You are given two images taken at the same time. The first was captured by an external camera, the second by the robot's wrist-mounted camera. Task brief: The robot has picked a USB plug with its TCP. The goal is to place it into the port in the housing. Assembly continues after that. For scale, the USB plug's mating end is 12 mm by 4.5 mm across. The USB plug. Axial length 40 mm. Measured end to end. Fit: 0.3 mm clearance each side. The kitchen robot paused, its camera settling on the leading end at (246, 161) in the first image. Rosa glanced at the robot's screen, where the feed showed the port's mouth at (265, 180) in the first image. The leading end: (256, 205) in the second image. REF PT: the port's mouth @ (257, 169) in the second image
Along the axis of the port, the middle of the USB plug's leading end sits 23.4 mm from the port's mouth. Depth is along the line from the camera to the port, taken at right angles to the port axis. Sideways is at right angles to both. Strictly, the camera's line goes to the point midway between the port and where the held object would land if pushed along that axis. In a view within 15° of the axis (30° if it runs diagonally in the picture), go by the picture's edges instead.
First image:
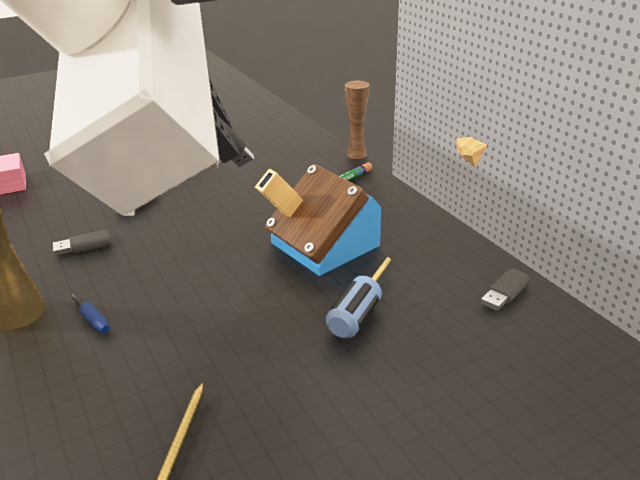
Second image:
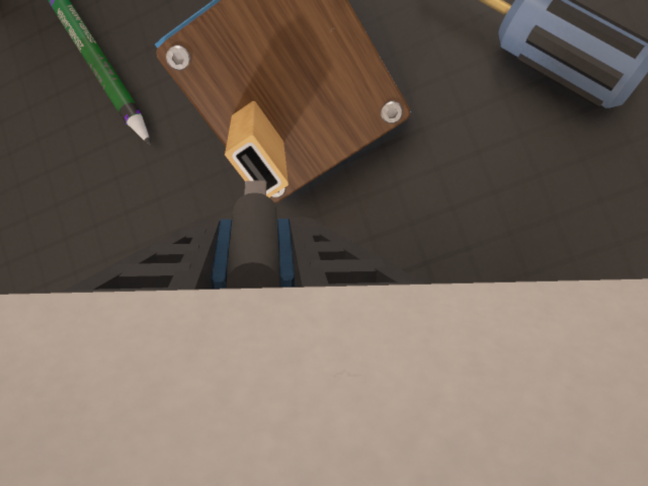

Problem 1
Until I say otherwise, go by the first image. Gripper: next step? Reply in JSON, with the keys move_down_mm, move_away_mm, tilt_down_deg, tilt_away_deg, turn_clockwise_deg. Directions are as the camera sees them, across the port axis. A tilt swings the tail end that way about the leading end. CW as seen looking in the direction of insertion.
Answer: {"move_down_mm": 0.0, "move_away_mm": 0.0, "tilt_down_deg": 0, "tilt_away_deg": 0, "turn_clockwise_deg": -34}

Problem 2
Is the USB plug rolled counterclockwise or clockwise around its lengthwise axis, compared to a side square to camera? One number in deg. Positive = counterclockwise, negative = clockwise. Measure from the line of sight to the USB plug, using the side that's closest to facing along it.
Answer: -25
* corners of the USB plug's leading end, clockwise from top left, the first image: (238, 162), (253, 154), (254, 159), (239, 167)
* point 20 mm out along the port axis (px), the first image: (249, 164)
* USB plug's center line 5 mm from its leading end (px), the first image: (241, 156)
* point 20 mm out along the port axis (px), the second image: (256, 199)
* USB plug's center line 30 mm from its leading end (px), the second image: (254, 274)
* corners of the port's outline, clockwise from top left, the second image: (234, 155), (250, 144), (279, 182), (263, 192)
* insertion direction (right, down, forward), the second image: [-0.10, -0.46, 0.88]
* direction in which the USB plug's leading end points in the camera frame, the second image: [-0.10, -0.46, 0.88]
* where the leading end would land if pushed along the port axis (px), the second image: (257, 169)
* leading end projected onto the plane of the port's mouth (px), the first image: (265, 180)
